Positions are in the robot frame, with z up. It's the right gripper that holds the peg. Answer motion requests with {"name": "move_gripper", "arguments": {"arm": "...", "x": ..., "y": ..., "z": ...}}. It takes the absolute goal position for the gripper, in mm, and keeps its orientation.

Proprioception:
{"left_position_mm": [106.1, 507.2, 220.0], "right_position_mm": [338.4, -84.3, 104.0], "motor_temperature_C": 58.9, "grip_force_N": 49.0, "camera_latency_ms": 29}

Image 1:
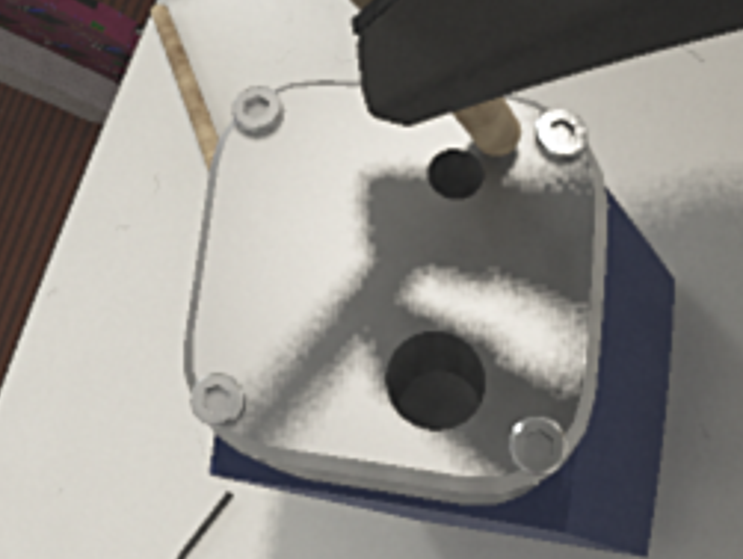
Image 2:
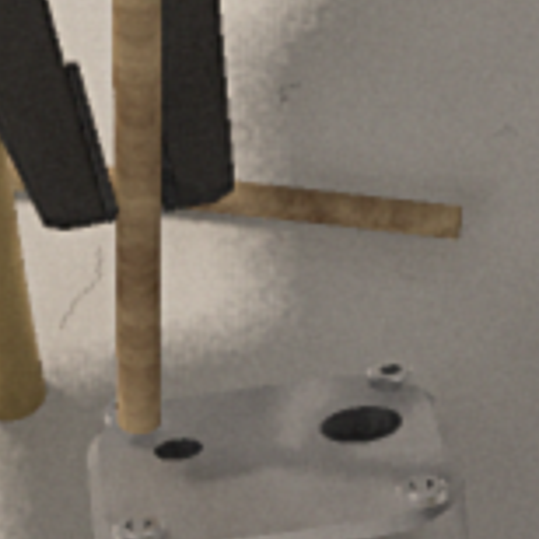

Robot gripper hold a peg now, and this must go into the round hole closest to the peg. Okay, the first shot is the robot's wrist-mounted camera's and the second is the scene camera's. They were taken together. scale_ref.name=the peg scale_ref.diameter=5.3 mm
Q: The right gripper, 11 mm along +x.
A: {"name": "move_gripper", "arguments": {"arm": "right", "x": 349.4, "y": -84.3, "z": 104.0}}
